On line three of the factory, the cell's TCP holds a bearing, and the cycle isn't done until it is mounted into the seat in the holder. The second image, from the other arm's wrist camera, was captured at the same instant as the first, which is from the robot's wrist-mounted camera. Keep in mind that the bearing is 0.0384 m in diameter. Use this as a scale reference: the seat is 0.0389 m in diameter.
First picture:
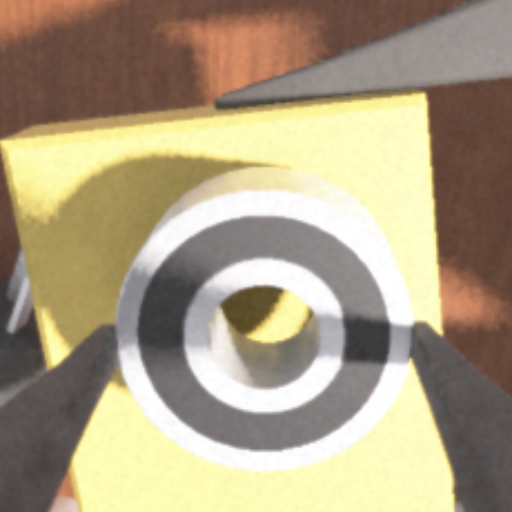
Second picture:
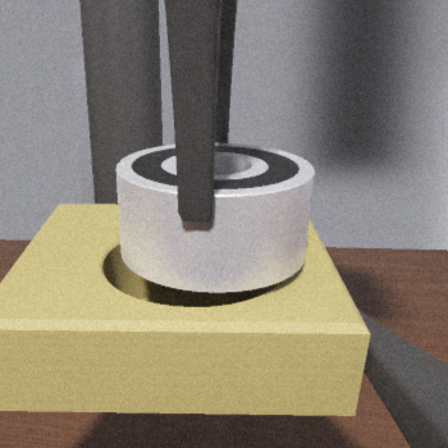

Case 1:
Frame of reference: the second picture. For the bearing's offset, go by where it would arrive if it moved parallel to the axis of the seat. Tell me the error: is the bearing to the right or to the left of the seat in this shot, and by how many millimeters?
To the right, 3.8 millimeters

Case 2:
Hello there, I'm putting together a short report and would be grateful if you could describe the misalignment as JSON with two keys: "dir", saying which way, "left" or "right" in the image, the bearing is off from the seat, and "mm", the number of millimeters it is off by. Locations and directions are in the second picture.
{"dir": "right", "mm": 3.8}
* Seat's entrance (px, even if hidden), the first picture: (271, 314)
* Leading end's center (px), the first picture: (268, 295)
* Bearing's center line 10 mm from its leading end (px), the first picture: (266, 317)
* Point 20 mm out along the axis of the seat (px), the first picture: (268, 364)
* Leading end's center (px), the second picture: (212, 248)
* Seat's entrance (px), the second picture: (194, 259)
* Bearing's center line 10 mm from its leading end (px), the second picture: (213, 203)
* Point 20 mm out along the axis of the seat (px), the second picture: (194, 167)
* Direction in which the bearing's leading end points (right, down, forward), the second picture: [-0.01, 0.90, 0.44]
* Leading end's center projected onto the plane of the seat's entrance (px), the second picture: (212, 259)
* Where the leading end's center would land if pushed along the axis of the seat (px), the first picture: (268, 290)
